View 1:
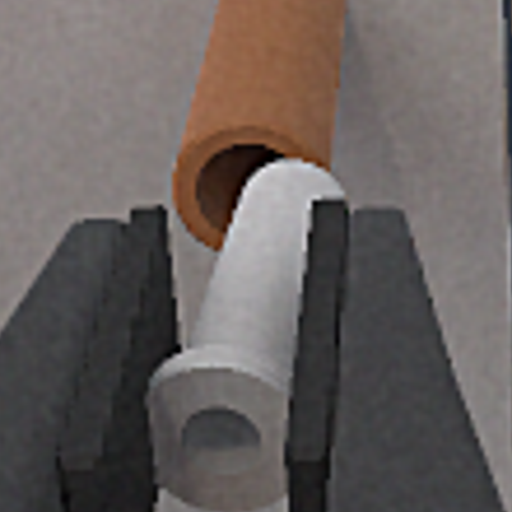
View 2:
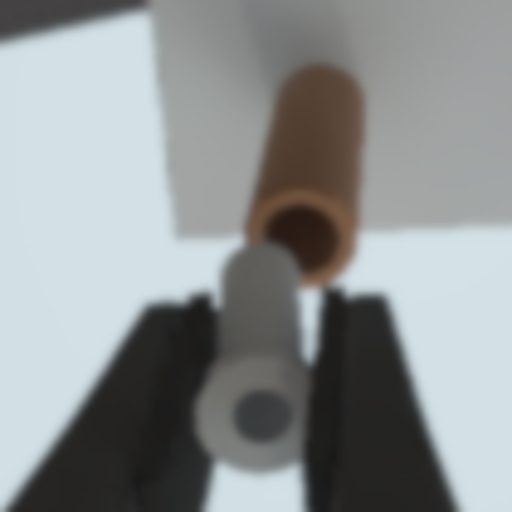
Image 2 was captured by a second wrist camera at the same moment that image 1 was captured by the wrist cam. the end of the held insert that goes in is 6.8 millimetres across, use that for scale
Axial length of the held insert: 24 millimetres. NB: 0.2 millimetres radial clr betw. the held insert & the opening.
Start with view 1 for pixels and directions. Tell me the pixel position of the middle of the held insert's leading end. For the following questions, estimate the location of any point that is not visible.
(294, 208)
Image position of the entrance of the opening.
(249, 192)
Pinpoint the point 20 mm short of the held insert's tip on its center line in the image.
(236, 392)
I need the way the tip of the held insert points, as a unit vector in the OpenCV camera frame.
[0.10, -0.40, 0.91]
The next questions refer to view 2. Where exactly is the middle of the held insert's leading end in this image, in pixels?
(259, 278)
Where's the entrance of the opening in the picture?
(300, 240)
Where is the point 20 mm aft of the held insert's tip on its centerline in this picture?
(261, 387)
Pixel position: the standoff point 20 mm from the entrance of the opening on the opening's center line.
(284, 350)
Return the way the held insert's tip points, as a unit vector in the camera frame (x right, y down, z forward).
[-0.10, -0.31, 0.95]
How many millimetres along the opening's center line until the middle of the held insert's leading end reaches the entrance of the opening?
5 mm
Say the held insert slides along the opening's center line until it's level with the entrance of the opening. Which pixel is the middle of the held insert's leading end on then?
(264, 254)
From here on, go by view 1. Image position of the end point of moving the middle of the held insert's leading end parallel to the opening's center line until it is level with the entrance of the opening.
(299, 173)
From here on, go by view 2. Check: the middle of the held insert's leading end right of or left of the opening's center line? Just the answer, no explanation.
left
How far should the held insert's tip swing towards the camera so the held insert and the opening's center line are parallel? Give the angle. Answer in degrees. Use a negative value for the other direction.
4
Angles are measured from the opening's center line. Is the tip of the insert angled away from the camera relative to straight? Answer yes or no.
yes
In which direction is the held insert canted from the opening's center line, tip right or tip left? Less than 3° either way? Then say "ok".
left
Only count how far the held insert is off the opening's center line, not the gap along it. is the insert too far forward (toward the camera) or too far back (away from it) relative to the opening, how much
too far back, 2 mm
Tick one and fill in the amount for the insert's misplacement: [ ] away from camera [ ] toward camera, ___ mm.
Away from camera, 2 mm
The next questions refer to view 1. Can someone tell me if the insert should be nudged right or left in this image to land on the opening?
It should be nudged left.
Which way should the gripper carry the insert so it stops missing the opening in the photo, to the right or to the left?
It should carry it to the left.
